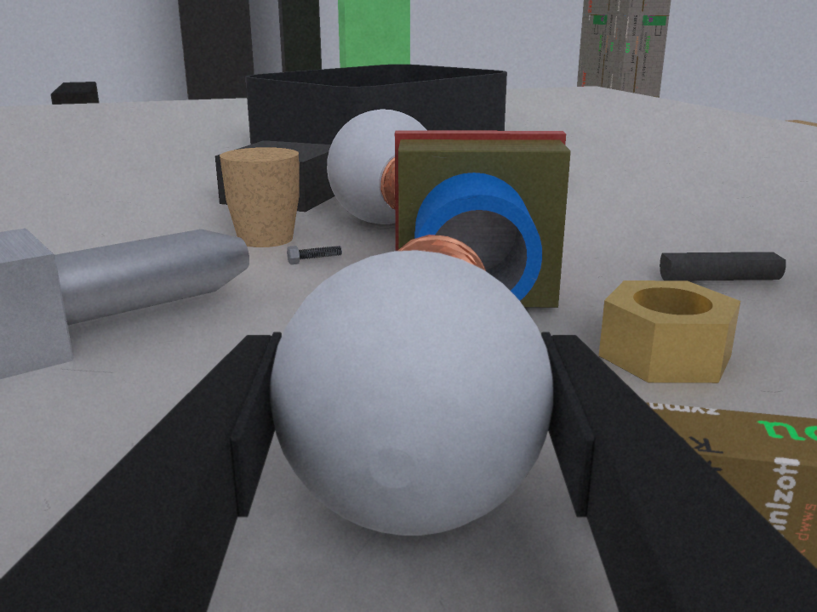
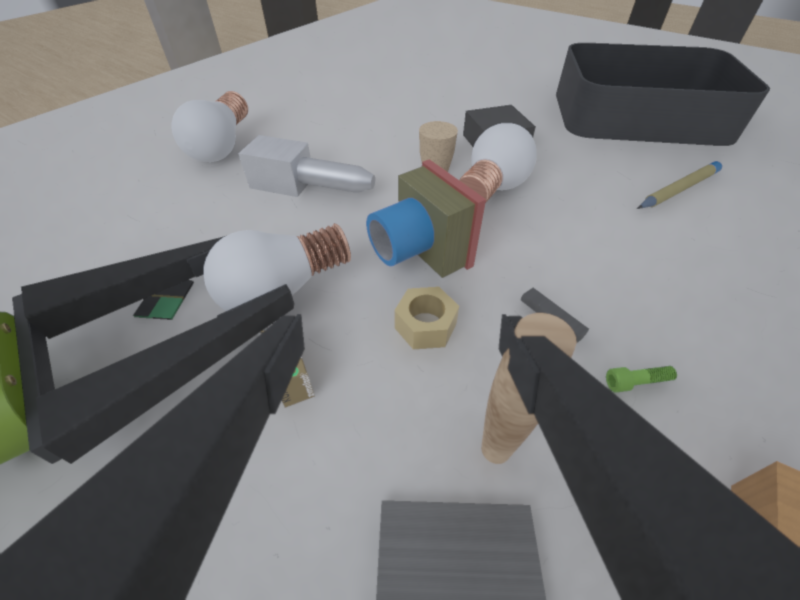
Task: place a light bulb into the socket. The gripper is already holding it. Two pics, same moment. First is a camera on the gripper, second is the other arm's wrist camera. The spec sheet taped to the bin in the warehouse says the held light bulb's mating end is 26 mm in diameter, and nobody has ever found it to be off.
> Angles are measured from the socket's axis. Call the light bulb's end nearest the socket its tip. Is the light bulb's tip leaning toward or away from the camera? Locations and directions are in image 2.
It's leaning toward the camera.
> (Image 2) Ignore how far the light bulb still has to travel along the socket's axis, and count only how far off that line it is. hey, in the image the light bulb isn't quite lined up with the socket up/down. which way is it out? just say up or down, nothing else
up
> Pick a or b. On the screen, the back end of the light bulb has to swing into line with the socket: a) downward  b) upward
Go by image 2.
a
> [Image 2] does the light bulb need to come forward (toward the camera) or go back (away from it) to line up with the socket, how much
forward, 8.2 mm
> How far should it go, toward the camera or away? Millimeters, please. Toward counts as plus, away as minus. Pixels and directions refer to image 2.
+8.2 mm
